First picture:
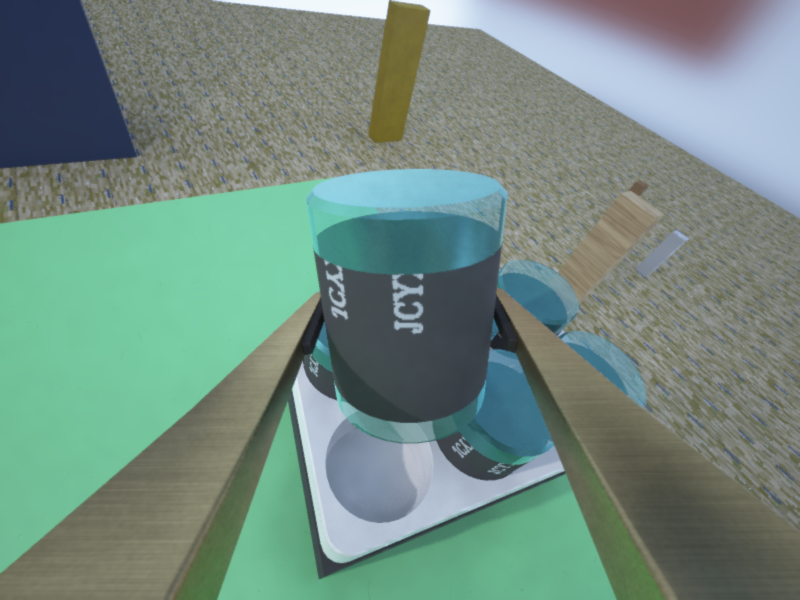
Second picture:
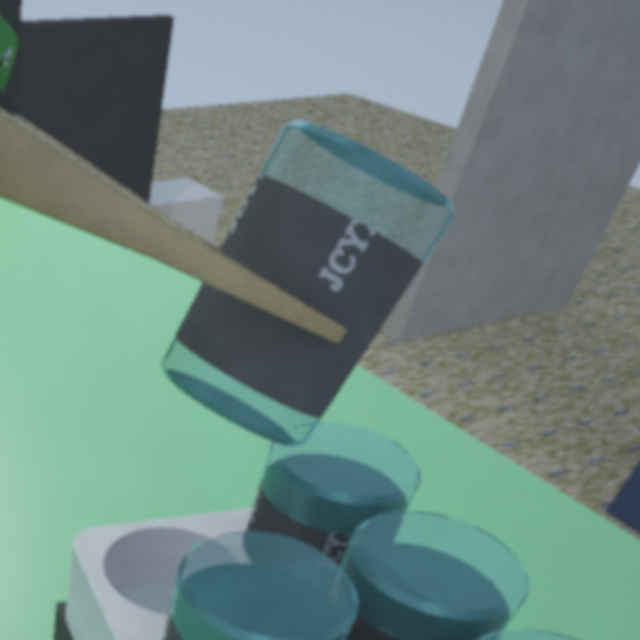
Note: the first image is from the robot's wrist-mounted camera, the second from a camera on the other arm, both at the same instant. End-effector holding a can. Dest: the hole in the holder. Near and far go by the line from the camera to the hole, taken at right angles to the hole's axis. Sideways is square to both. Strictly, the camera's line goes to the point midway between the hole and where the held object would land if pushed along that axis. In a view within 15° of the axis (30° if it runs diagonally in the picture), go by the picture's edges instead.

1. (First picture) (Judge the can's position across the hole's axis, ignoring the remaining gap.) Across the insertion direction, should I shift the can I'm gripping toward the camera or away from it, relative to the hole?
I should shift it toward the camera.
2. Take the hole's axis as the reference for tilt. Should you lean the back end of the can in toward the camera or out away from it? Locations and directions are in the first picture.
toward
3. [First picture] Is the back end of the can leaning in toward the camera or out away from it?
away
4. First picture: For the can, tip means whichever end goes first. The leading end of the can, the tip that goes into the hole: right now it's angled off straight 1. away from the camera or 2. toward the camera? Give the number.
2
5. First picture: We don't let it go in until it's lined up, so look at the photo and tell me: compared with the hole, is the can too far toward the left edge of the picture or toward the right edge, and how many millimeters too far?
Toward the left edge, 4.3 mm
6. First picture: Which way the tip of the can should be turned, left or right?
It should be turned to the left.
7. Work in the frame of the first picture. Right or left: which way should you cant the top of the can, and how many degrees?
Right, 22 degrees
